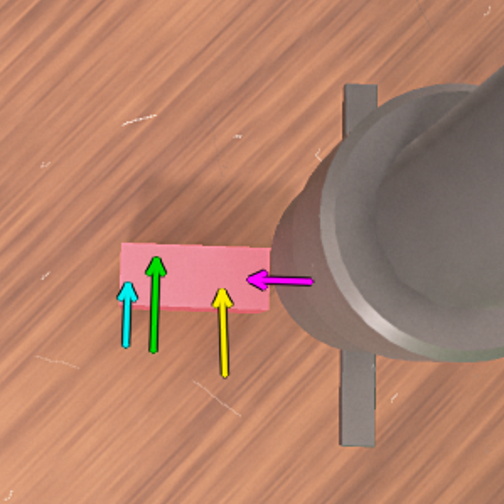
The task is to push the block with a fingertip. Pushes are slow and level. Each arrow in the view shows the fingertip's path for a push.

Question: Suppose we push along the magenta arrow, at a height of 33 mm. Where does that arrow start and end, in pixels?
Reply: From (310, 281) to (250, 279)

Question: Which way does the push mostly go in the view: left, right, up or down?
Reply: left

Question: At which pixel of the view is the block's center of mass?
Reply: (191, 279)

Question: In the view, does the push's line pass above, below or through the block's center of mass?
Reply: Through it

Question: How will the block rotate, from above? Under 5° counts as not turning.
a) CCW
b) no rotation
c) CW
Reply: b
